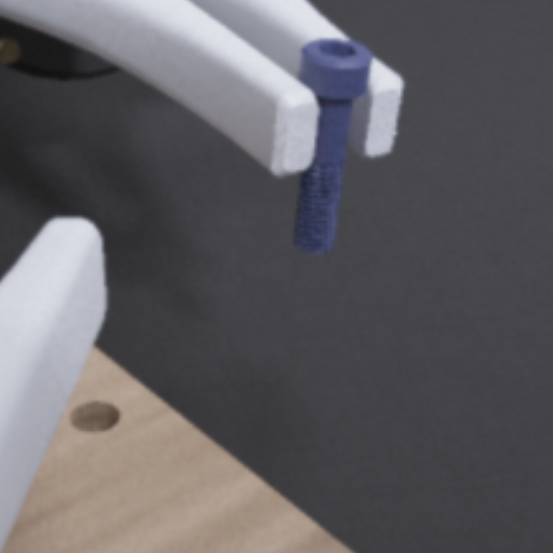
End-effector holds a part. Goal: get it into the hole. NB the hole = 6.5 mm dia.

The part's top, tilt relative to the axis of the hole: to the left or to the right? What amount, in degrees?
2° right

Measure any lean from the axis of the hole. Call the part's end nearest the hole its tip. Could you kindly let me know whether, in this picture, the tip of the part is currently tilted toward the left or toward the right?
The tip is tilted toward the left.

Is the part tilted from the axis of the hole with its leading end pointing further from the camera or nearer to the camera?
further

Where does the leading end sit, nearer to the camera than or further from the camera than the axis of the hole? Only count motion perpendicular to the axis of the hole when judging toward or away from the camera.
further

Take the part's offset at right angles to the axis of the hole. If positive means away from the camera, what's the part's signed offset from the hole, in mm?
+25.7 mm

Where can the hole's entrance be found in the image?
[95, 416]

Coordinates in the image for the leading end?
[312, 243]

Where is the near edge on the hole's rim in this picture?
[92, 432]

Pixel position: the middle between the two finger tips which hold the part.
[342, 129]

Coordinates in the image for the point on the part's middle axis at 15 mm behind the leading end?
[324, 149]

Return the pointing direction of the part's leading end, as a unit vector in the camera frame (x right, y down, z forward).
[-0.10, 0.81, 0.58]

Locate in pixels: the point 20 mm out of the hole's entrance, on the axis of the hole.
[88, 281]

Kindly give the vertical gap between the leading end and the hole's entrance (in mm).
11.7

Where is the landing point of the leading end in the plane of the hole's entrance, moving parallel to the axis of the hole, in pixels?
[307, 312]
